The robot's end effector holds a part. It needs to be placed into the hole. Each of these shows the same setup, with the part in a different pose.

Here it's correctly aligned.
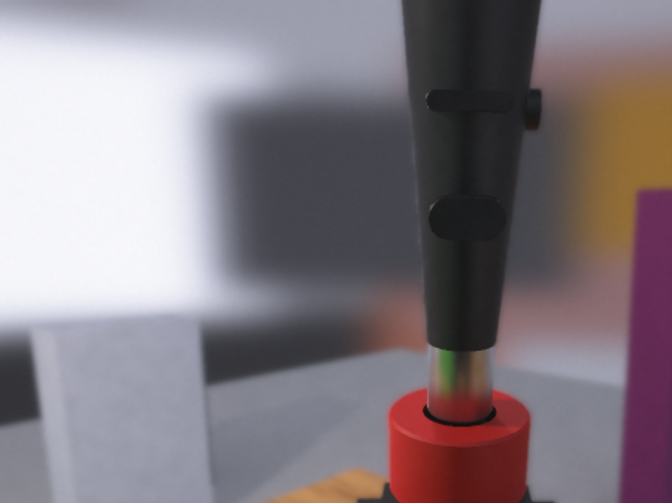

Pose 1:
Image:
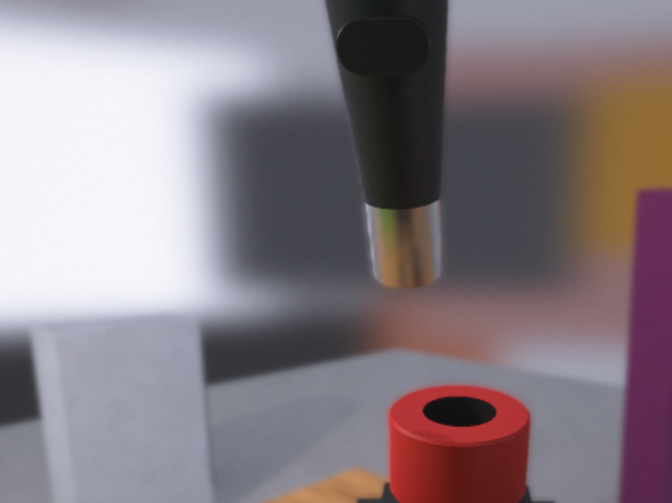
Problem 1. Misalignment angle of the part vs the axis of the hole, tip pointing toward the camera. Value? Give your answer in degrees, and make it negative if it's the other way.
-13

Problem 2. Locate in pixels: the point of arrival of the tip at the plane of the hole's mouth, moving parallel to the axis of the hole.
[408, 409]

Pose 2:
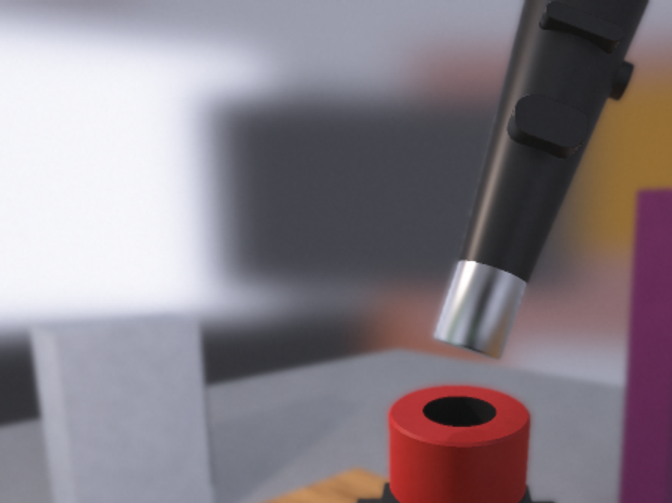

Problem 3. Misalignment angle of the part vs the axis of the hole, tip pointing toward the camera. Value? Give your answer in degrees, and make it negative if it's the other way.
+21

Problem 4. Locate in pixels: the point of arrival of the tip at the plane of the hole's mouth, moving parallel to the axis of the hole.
[464, 426]

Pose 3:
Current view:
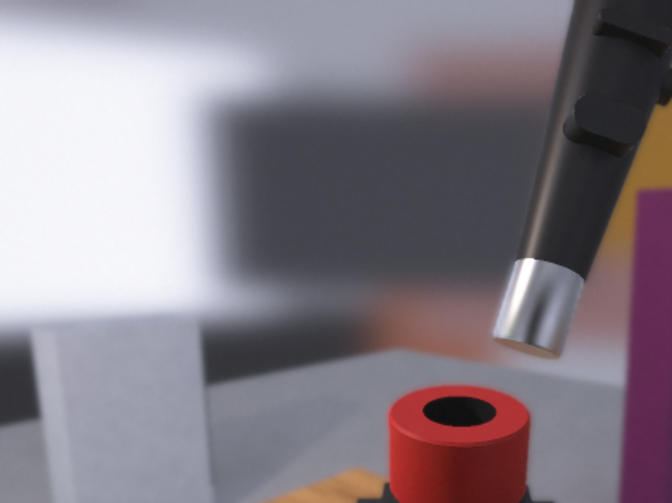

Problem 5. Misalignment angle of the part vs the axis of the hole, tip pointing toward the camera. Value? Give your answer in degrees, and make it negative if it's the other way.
+27

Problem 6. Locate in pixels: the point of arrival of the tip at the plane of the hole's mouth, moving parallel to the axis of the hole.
[520, 429]

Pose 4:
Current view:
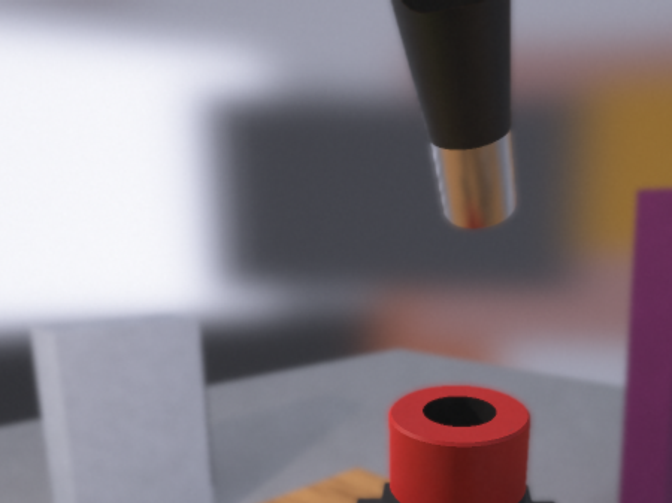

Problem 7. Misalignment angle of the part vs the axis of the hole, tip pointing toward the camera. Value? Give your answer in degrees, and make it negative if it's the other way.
-26

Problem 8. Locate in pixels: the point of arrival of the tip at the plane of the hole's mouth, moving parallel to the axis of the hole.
[473, 414]

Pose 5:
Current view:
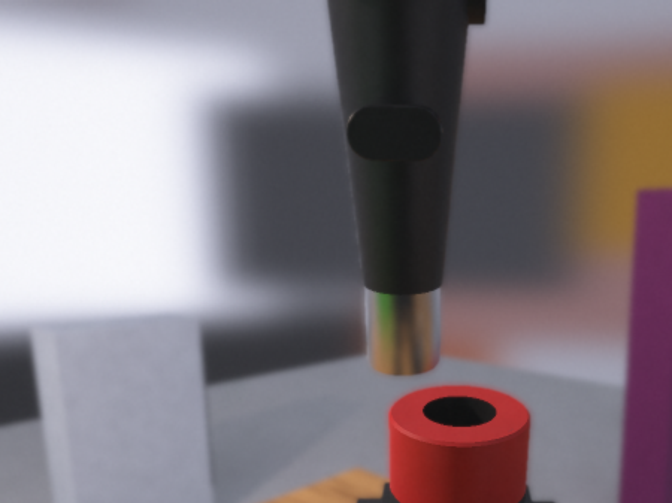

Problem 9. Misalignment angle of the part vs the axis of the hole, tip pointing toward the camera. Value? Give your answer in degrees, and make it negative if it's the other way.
-5

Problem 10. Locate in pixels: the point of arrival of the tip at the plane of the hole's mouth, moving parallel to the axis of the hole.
[404, 432]

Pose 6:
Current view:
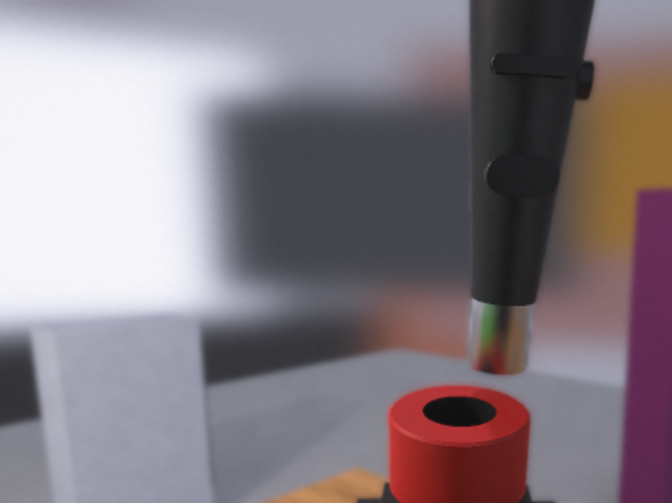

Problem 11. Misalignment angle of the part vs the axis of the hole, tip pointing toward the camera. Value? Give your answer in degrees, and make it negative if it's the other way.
+1

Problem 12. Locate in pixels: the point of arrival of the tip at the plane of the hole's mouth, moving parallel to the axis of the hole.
[495, 392]

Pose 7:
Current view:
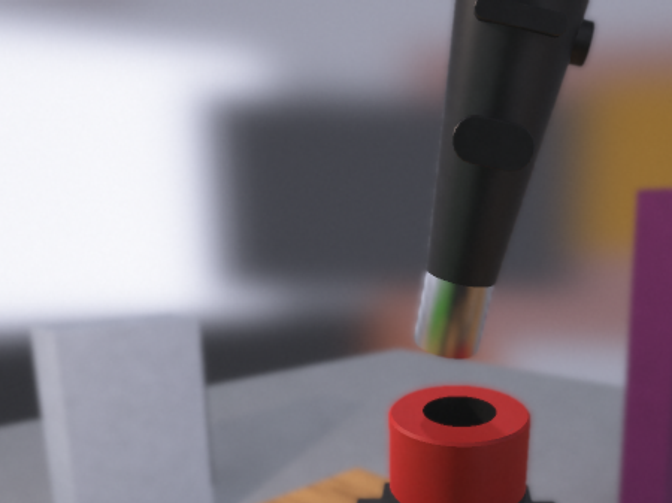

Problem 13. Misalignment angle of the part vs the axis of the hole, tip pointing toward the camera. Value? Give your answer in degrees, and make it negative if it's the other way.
-4

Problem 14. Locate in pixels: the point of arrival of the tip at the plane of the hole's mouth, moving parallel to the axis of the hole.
[444, 407]
